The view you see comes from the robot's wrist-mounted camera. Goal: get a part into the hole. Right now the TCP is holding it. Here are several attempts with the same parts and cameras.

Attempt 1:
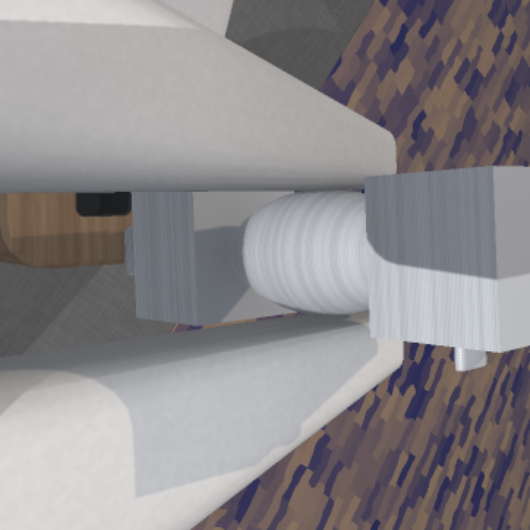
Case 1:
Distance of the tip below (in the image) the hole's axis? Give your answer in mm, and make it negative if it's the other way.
+10

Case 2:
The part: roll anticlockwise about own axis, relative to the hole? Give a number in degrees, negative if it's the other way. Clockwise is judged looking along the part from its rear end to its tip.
0

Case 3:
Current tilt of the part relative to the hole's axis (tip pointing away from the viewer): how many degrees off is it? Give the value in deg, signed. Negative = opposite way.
-2

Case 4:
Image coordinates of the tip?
[146, 249]

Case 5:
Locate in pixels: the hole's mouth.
[104, 188]

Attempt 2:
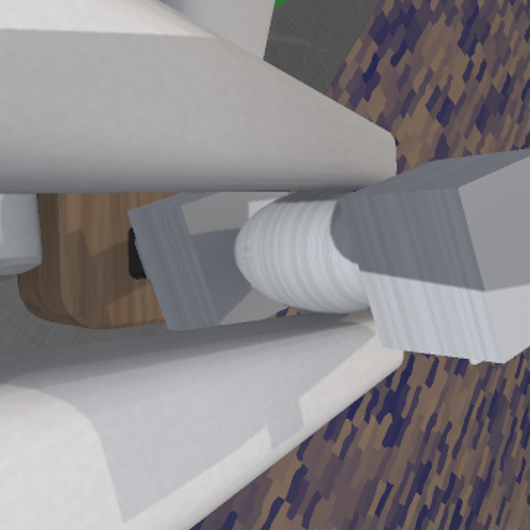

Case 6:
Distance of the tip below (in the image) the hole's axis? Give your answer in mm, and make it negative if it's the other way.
0

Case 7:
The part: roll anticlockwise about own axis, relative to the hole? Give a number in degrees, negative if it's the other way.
+17

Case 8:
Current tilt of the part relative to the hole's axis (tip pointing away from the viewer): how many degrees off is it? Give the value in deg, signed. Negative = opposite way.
+3

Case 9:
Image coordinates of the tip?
[161, 252]

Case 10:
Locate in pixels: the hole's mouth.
[153, 251]

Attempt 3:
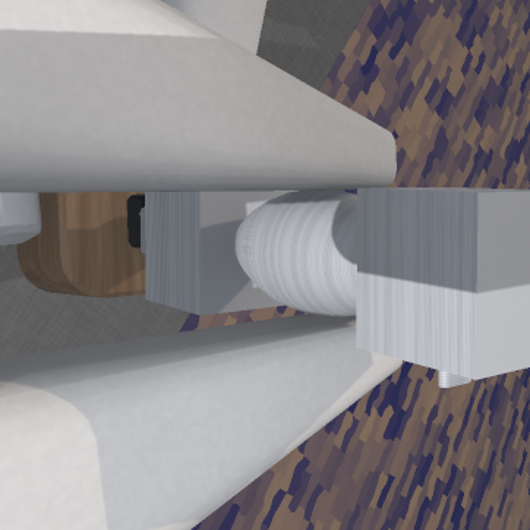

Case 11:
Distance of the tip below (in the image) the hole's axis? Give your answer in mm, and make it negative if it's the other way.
+2

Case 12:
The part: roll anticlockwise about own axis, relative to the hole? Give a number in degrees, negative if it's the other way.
0

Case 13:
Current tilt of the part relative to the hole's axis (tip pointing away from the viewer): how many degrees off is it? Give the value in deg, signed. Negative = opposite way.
+3

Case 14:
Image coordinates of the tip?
[162, 229]

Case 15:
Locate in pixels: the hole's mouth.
[153, 220]

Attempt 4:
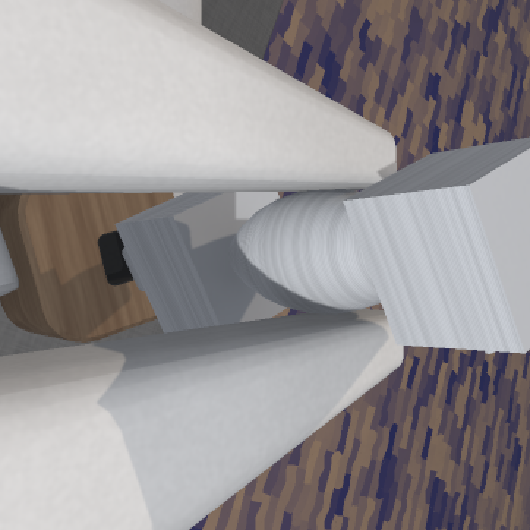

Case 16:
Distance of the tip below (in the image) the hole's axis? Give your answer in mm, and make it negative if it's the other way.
+1

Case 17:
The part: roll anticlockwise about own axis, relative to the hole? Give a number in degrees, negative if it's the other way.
+9

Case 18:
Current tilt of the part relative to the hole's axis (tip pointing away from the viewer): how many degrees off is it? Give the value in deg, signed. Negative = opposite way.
+1

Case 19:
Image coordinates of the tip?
[150, 261]

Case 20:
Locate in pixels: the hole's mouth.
[127, 254]

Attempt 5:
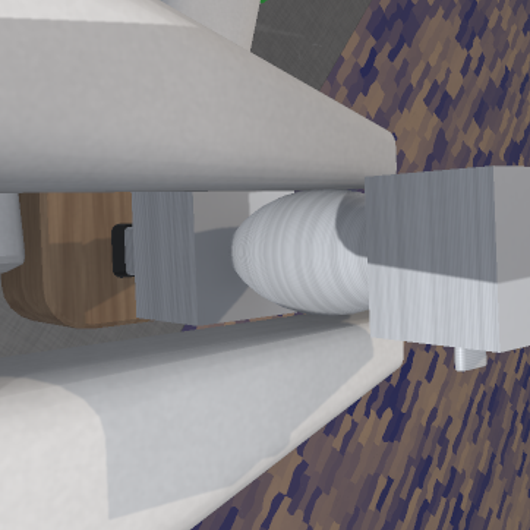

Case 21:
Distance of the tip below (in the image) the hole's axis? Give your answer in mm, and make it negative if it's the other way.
0

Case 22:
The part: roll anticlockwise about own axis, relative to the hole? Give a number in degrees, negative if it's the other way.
0

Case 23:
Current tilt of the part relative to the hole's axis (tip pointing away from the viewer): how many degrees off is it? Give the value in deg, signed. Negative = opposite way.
0

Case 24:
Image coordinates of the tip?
[146, 249]

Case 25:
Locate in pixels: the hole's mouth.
[138, 249]

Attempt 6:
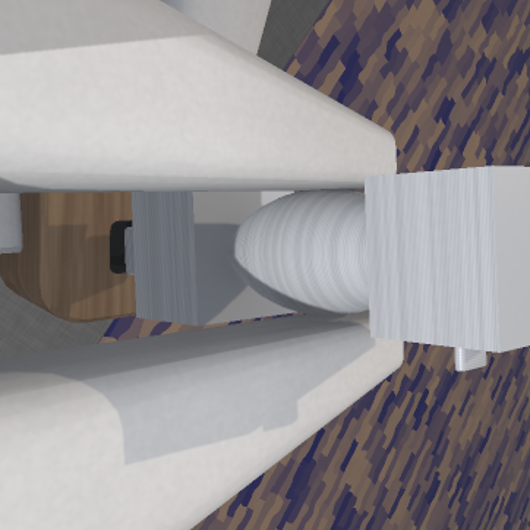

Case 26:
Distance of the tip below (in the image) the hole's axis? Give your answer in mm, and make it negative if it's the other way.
0

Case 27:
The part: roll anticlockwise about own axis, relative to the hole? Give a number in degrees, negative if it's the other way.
-1

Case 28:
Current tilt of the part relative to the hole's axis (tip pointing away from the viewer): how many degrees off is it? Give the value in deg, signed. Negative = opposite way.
+4

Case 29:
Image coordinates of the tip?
[146, 249]

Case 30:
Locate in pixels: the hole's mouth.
[135, 246]

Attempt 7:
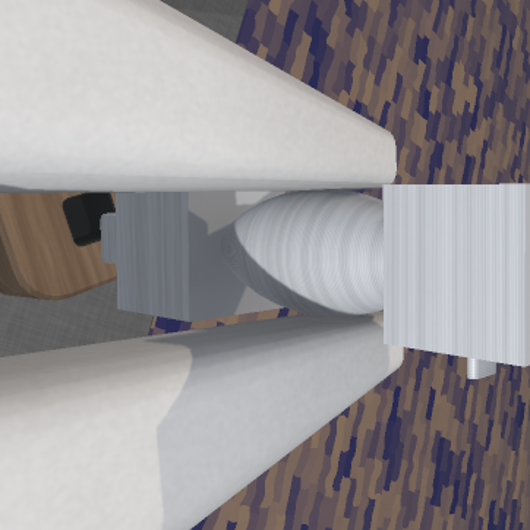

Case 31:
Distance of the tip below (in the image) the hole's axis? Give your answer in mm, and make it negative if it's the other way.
+4

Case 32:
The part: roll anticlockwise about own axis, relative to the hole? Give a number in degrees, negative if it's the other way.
-16

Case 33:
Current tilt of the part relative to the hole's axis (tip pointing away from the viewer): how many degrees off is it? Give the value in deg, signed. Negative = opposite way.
-5

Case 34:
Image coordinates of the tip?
[122, 237]

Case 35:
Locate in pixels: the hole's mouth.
[92, 217]

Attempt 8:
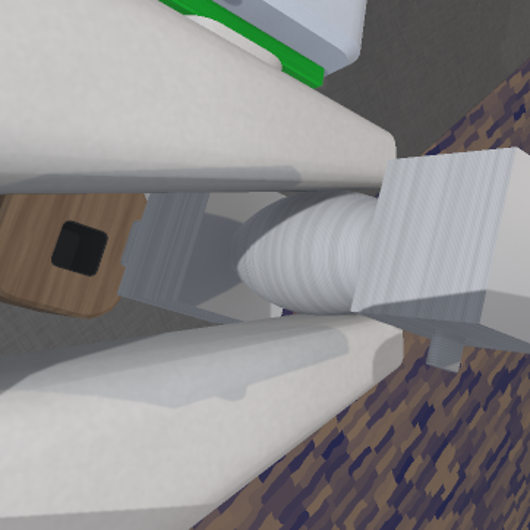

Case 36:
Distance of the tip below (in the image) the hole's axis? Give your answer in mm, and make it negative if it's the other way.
0

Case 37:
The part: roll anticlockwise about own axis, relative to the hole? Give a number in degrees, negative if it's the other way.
0

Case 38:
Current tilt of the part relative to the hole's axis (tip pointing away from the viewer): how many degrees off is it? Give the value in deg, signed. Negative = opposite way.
0

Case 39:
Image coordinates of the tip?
[147, 249]

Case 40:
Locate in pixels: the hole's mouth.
[80, 248]
